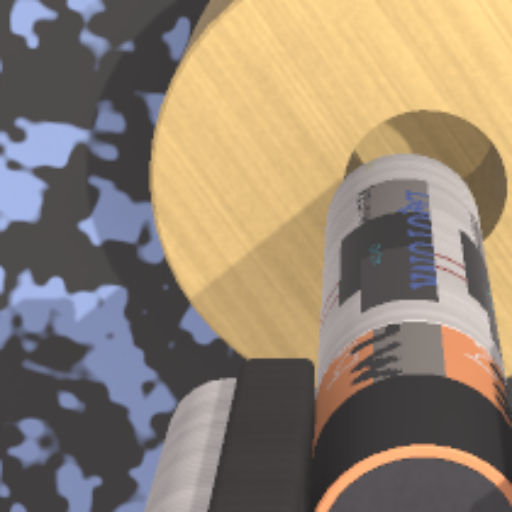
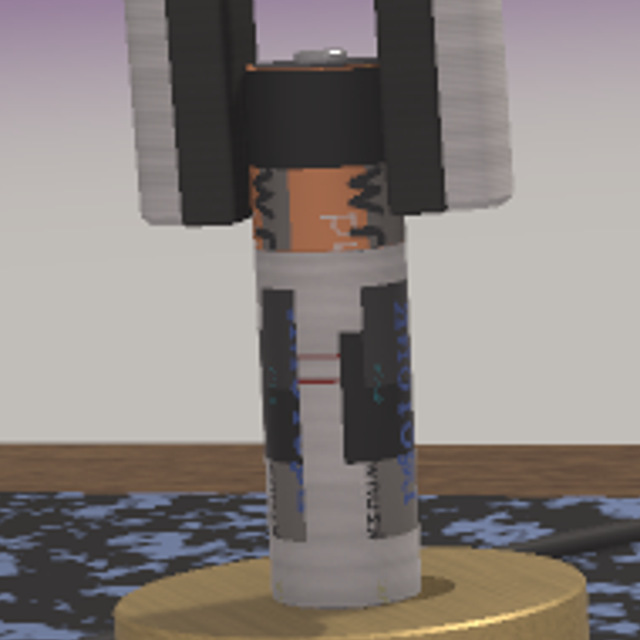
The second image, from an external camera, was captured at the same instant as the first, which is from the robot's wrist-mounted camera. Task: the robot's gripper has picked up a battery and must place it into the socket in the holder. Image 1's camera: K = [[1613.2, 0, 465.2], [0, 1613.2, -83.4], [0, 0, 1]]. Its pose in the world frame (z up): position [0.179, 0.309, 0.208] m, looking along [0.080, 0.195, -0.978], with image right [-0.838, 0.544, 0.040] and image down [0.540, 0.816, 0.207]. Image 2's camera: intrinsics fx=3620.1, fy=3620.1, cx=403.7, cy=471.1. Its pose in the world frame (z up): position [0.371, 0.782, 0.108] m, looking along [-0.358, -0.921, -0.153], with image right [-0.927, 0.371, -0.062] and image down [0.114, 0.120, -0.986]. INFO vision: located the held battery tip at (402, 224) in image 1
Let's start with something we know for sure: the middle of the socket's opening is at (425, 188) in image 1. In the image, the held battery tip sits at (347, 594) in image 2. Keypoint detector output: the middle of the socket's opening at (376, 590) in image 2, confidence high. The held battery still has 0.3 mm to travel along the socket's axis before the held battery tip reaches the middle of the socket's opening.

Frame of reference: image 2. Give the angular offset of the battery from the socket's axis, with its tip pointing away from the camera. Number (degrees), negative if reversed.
1

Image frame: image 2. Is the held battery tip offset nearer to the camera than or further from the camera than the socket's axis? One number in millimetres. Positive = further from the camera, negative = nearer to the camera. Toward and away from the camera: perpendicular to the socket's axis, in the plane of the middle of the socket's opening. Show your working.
Image 2: tip at (347, 594), socket at (376, 590)
Image 1: tip at (402, 224), socket at (425, 188)
Let g be the gap along the axis, d the offset away from image 2's camera, and s the offset to the right in image 2
s ≈ -3.6 mm
In image 2 it looks -0.3 mm out along the axis: 0.98 g + 0.18 d = -0.3
In image 1 it looks 4.1 mm out along the axis: 0.37 g - 0.91 d - 0.17 s = 4.1
Solving: g = 0.4 mm, d = -3.7 mm
So: -3.7

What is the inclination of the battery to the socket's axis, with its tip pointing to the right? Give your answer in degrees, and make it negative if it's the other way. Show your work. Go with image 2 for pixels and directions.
Tip at (347, 594)
50 mm back along its center line: (327, 187)
If it were straight, that would be at (320, 187)
The difference has a component of 6.8 px to the right
At about 8.32 px/mm, that's 6.8 / 8.32 = 0.8 mm
Its tail end leans asin(0.8 / 50) = 1° that way, so its tip points to the left
So: -1

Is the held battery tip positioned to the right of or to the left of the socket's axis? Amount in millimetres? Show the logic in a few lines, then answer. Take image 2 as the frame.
Tip at (347, 594), socket at (376, 590)
Gap along the axis ≈ 0.3 mm
Pushed straight in, it lands at (347, 597)
Its miss has a component of 29.5 px to the left
Scale that way ≈ 8.13 px/mm
Offset = 29.5 / 8.13 = 3.6 mm
So: Left, 3.6 mm
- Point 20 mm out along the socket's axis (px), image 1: (428, 257)
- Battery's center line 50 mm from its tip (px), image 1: (414, 449)
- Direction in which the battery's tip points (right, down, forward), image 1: [-0.06, -0.22, 0.97]
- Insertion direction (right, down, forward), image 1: [-0.04, -0.21, 0.98]
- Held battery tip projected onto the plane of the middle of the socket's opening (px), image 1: (402, 223)
